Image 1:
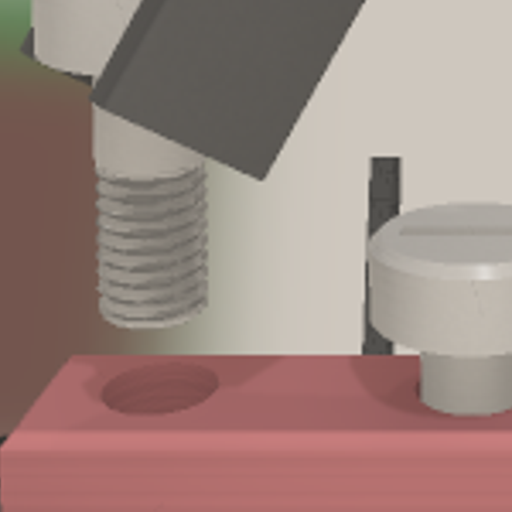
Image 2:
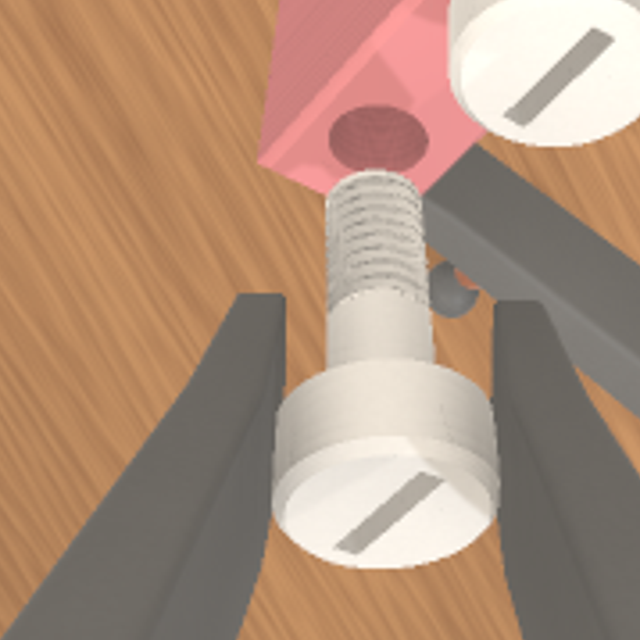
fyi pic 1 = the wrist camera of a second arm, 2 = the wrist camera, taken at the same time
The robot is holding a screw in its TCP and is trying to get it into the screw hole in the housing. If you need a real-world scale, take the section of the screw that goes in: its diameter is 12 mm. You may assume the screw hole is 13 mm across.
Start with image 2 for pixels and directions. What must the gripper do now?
Swing the screw's tail end 4 deg left, pivoting on its leading end. Then guide it straight in.
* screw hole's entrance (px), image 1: (160, 387)
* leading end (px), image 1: (154, 306)
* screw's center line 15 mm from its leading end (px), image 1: (151, 179)
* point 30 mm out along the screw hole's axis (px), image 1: (149, 128)
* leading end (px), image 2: (373, 200)
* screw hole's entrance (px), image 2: (378, 141)
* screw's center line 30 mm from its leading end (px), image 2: (384, 428)
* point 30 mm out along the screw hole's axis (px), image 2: (370, 345)
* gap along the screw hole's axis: 10 mm
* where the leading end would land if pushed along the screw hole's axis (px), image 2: (376, 142)
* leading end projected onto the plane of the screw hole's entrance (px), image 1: (158, 387)

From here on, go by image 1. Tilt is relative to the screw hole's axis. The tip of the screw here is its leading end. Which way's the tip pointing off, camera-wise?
Away from the camera.

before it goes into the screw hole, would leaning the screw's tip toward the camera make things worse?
no
